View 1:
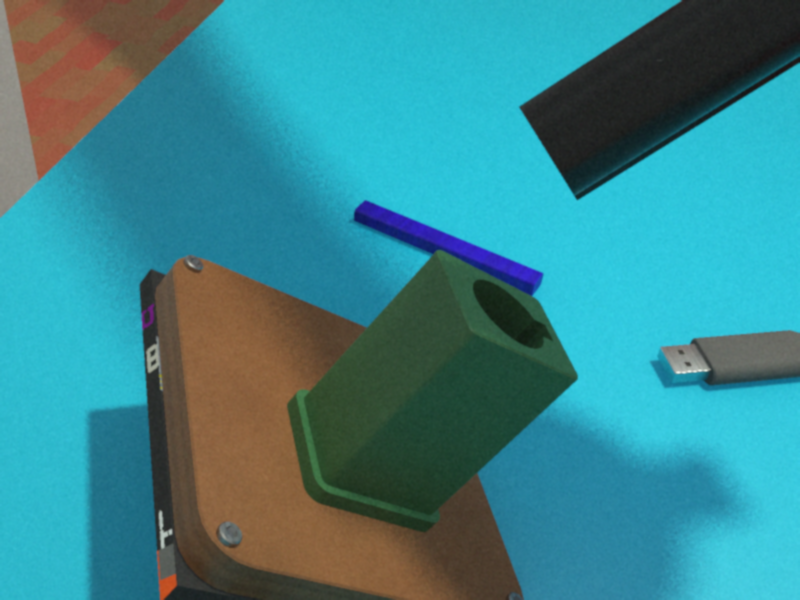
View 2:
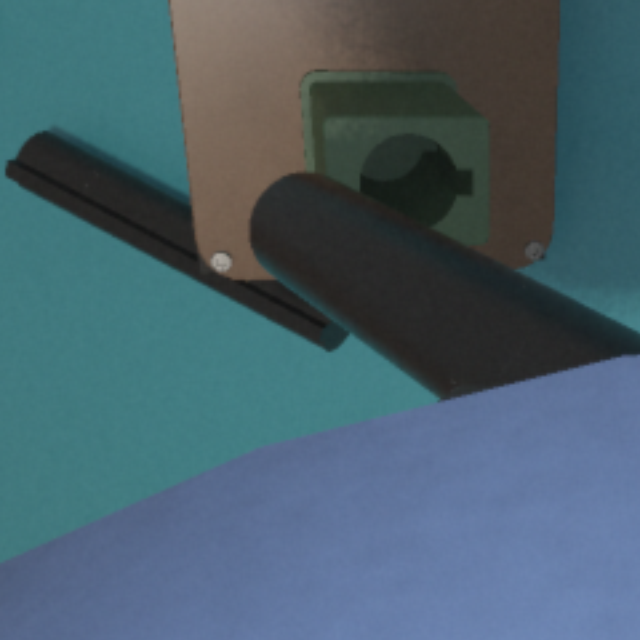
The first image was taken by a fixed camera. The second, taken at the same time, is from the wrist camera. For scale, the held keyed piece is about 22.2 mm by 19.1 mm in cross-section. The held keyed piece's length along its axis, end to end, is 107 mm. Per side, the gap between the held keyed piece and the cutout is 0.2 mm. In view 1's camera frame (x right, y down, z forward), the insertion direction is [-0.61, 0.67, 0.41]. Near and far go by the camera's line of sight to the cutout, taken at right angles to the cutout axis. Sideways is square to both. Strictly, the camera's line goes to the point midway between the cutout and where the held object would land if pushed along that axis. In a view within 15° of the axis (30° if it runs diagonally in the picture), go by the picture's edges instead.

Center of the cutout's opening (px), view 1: [508, 313]
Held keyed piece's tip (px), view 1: [546, 151]
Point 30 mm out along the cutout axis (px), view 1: [609, 211]
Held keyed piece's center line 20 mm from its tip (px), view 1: [643, 89]
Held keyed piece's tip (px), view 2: [305, 229]
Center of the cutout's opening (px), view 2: [409, 183]
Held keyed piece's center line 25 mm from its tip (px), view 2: [370, 269]
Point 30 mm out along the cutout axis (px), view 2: [432, 221]
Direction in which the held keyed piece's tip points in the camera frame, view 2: [-0.58, -0.37, 0.73]
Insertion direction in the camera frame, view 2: [-0.27, -0.41, 0.87]
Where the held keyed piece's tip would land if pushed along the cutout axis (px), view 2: [296, 185]
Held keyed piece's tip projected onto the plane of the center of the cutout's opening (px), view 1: [432, 276]

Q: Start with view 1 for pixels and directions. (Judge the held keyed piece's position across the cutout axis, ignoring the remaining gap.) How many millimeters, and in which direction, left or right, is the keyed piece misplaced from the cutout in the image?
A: 16.4 mm, left

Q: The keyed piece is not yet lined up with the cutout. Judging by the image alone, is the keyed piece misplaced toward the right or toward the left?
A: Toward the left

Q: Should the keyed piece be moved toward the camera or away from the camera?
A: away from the camera

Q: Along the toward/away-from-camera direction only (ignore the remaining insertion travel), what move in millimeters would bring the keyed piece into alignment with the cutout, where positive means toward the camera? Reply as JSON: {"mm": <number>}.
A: {"mm": -14.2}

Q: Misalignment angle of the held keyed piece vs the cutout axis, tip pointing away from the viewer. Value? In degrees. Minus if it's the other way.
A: -13

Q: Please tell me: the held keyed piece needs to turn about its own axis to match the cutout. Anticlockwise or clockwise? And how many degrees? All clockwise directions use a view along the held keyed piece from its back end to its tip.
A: Clockwise, 2 degrees

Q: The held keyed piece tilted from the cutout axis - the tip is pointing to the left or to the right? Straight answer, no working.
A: Left
